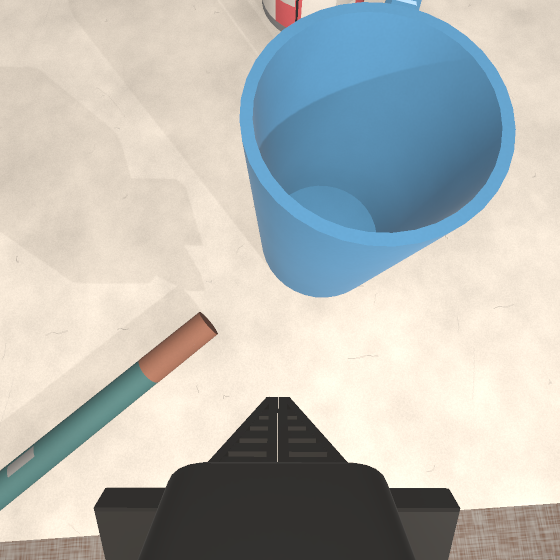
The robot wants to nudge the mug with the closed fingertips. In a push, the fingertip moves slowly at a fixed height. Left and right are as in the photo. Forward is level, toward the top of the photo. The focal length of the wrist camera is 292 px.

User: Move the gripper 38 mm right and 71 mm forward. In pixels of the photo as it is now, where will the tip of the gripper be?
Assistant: (360, 240)

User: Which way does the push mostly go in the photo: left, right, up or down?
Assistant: up

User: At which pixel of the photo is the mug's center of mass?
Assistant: (338, 194)

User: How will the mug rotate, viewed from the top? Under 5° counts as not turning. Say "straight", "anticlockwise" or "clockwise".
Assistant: anticlockwise

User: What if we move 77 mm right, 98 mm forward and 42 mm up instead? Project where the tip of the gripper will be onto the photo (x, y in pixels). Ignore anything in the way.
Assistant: (505, 124)

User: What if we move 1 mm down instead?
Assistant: (278, 403)
